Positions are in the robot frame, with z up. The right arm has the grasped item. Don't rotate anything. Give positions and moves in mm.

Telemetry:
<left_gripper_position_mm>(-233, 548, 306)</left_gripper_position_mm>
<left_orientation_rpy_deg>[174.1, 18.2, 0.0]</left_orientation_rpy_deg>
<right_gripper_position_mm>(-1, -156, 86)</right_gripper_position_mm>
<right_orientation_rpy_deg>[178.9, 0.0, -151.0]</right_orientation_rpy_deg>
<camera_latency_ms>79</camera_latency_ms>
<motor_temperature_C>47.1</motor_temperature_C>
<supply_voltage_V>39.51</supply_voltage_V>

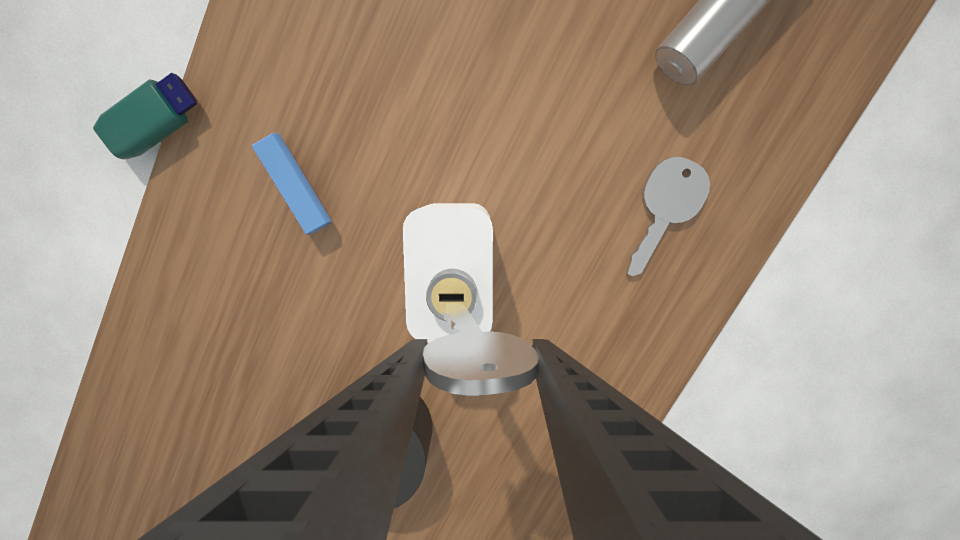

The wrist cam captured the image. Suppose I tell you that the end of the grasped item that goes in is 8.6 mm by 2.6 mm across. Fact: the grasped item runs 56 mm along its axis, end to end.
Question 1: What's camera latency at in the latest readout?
79 ms
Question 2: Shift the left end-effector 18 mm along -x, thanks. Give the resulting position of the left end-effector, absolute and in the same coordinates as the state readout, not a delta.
(-251, 548, 306)
